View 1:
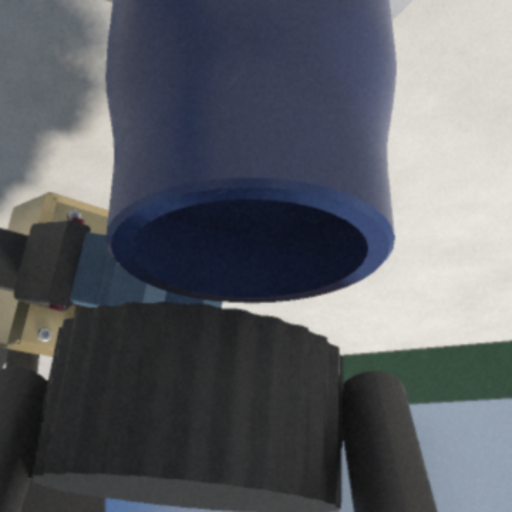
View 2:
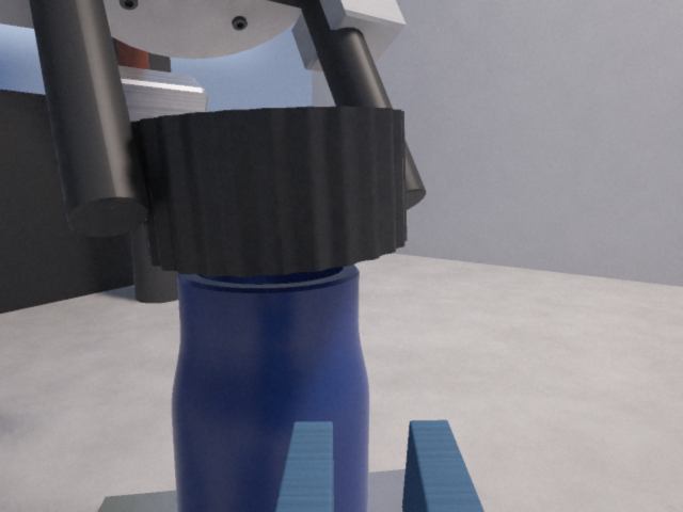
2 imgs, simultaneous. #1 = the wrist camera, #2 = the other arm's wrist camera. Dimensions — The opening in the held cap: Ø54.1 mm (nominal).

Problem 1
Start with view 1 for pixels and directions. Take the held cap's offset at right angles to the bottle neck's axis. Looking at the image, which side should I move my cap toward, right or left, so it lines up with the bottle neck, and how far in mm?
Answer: Right, 9 mm
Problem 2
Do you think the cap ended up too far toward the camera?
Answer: No
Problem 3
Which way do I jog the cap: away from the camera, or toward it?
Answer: toward
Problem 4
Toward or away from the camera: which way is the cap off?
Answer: Away from the camera
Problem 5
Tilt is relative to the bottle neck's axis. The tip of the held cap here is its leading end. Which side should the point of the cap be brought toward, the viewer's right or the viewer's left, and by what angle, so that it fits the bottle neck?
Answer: The viewer's left, 4°
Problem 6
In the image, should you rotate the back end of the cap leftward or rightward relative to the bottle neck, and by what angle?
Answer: Rightward, 4°
